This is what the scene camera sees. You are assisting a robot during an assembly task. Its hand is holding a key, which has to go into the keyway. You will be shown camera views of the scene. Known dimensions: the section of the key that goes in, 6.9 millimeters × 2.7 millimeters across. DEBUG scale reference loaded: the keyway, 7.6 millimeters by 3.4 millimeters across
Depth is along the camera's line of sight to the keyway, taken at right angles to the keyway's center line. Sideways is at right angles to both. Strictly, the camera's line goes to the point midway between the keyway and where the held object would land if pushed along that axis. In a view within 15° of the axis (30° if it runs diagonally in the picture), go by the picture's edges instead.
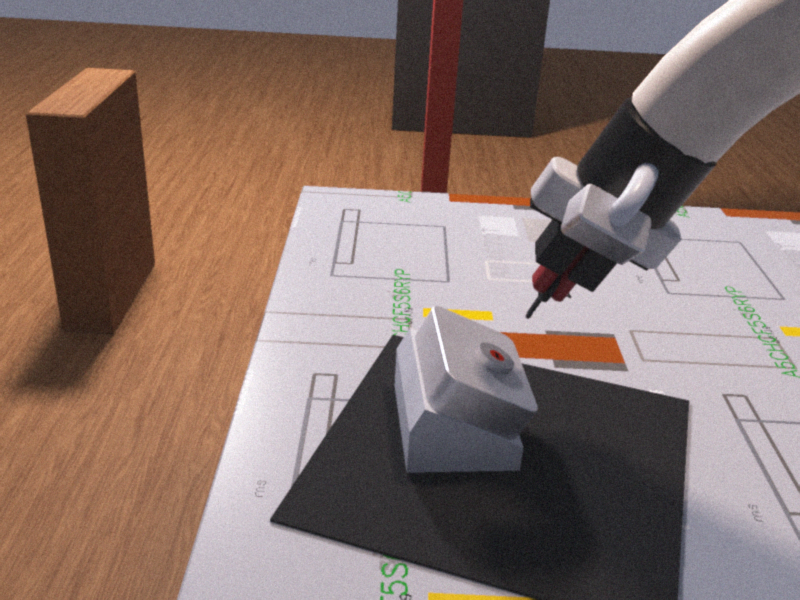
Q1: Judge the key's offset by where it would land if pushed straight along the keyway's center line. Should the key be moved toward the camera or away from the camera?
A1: toward the camera

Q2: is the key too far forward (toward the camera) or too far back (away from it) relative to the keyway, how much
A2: too far back, 6.0 mm

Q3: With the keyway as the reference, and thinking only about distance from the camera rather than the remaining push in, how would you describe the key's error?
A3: Further from the camera than the target

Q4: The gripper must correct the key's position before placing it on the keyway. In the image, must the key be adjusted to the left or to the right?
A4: To the left

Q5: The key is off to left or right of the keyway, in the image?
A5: Right

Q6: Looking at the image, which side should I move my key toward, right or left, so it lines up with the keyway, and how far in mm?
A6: Left, 2.2 mm
